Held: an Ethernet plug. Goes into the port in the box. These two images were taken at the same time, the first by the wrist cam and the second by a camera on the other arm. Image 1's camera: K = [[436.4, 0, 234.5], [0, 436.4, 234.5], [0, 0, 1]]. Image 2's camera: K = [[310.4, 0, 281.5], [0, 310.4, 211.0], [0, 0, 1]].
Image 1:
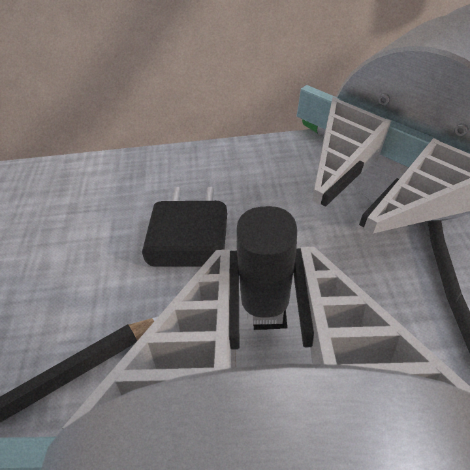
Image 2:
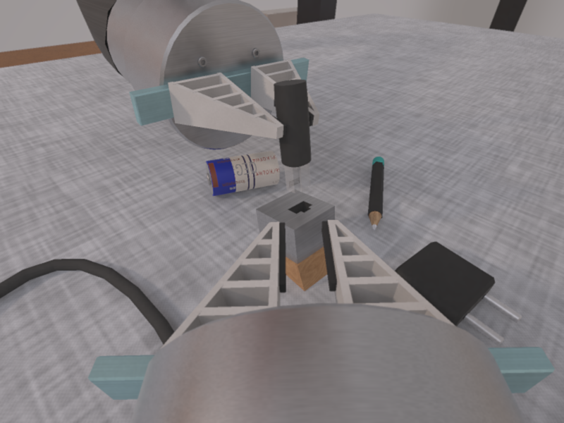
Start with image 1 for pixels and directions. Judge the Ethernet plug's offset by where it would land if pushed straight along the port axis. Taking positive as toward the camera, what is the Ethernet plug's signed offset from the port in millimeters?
+3 mm
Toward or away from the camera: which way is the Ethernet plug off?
Toward the camera
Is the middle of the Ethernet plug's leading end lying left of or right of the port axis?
Left
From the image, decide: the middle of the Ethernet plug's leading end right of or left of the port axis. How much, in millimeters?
2 mm left
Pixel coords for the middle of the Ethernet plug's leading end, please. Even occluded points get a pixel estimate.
(264, 315)
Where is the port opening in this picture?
(269, 319)
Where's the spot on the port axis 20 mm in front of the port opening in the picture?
(271, 296)
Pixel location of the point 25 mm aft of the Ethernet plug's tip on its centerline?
(265, 282)
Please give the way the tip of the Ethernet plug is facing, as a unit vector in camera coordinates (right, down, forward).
[0.05, 0.54, 0.84]
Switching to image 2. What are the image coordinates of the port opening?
(300, 207)
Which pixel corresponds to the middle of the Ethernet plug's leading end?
(298, 187)
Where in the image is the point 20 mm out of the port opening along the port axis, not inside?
(297, 173)
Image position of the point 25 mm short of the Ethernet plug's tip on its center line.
(295, 142)
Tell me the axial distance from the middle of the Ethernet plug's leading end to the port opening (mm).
10
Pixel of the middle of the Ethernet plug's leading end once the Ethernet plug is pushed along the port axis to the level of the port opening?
(300, 204)
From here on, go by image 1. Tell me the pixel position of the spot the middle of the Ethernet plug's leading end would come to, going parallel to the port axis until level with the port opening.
(264, 326)
